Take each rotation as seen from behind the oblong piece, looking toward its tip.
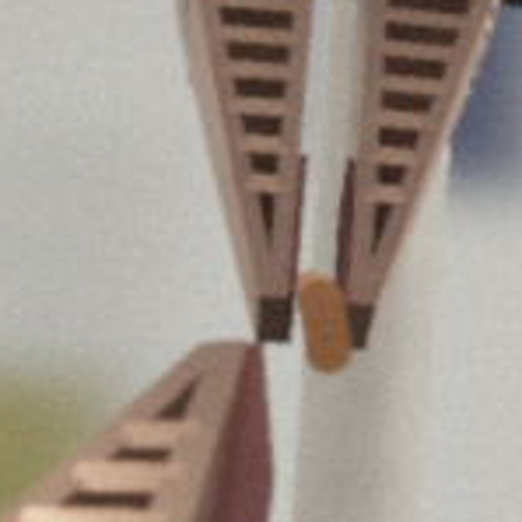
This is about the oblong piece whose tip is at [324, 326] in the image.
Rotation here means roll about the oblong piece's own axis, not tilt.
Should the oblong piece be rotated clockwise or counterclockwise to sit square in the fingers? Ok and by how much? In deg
counterclockwise, 14°

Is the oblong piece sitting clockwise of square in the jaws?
yes

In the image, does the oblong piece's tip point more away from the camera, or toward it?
toward
